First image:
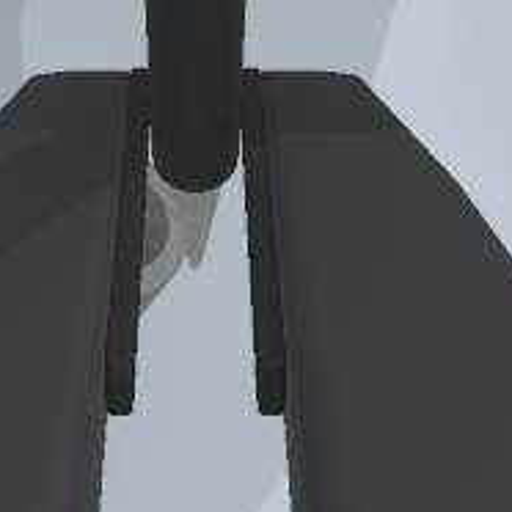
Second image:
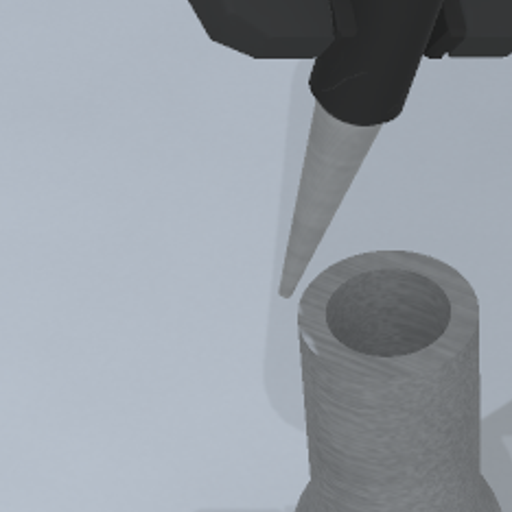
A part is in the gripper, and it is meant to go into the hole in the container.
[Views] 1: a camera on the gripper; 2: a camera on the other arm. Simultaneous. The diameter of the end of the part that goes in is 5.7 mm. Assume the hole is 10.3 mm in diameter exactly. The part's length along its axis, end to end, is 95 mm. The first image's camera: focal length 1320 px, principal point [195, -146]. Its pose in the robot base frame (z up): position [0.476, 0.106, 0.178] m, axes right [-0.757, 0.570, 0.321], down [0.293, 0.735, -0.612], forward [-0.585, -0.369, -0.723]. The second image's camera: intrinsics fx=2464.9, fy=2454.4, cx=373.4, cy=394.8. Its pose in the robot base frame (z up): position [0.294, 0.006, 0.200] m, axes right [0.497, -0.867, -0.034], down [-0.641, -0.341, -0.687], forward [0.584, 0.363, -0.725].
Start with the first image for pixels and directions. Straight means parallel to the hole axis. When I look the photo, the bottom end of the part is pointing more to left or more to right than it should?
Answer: right

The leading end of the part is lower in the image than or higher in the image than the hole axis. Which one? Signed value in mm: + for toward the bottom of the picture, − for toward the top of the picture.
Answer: 4.1

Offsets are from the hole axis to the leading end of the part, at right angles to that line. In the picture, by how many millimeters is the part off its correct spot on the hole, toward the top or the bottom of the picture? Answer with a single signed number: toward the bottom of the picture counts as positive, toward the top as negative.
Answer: +4.1 mm

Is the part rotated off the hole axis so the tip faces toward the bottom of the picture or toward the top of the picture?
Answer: down

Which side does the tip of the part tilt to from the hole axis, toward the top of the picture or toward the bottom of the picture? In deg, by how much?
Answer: down, 3 deg
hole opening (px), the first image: [120, 220]
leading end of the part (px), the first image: [195, 264]
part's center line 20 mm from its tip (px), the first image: [195, 157]
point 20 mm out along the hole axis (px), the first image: [183, 127]
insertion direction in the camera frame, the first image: [-0.32, 0.61, 0.72]
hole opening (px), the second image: [388, 312]
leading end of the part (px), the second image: [284, 293]
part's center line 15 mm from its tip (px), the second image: [335, 151]
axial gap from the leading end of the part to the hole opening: 1.6 mm
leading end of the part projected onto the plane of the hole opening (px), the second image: [286, 307]
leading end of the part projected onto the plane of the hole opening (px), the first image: [190, 270]
